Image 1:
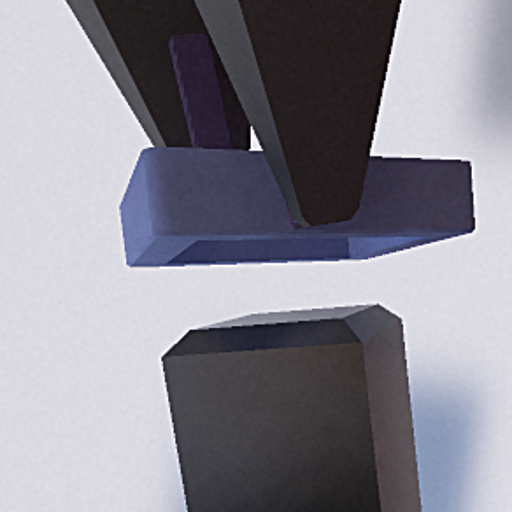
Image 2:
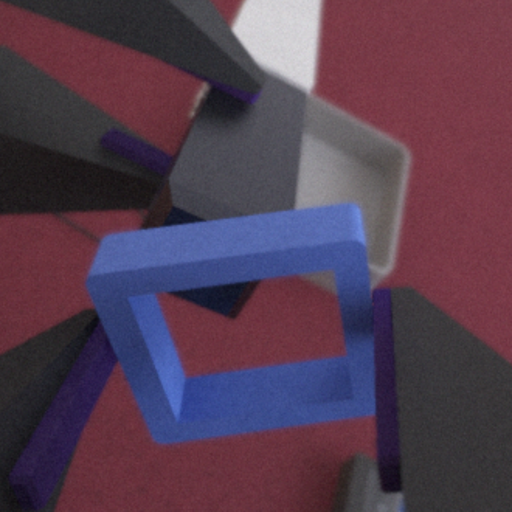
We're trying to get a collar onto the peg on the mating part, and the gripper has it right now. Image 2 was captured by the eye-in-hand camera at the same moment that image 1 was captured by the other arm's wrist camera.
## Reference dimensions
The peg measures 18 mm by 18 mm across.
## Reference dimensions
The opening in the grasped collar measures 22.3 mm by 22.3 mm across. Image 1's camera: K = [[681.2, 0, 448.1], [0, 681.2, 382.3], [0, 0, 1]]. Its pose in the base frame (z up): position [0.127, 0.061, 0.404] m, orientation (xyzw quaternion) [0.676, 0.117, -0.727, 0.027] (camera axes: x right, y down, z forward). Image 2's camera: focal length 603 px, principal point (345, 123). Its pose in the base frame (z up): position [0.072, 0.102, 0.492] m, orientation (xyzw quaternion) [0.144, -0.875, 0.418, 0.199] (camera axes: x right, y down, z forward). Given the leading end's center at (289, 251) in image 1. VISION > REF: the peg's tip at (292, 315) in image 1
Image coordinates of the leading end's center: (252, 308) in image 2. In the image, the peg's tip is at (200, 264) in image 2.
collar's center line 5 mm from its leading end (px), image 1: (284, 203)
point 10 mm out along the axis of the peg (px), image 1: (278, 210)
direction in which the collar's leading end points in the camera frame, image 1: [0.07, 0.99, 0.11]
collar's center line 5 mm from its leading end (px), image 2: (250, 340)
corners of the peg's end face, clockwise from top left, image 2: (173, 205), (271, 249), (225, 317), (132, 279)
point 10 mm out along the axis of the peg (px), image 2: (184, 319)
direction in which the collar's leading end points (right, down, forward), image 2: [-0.08, -0.50, 0.86]
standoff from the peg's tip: 6.3 mm
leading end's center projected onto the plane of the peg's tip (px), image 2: (258, 274)
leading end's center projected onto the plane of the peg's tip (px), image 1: (296, 309)

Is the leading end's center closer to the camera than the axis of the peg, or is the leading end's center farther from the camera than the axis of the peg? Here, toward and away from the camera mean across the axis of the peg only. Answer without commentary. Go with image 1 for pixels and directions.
farther

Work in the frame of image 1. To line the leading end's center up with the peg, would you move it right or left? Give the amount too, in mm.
0.5 mm left

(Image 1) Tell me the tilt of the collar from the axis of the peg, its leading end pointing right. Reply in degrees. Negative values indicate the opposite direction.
-2

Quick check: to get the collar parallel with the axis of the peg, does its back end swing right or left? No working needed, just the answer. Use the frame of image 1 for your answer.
left

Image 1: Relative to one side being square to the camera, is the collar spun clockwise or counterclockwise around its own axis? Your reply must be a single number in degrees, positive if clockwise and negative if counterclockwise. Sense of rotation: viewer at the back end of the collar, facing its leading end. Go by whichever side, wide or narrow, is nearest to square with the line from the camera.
-17

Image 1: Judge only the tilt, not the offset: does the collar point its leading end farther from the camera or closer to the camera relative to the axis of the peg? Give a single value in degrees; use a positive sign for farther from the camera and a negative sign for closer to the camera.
-4

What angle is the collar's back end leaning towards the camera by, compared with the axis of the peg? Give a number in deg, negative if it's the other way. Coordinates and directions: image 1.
-4
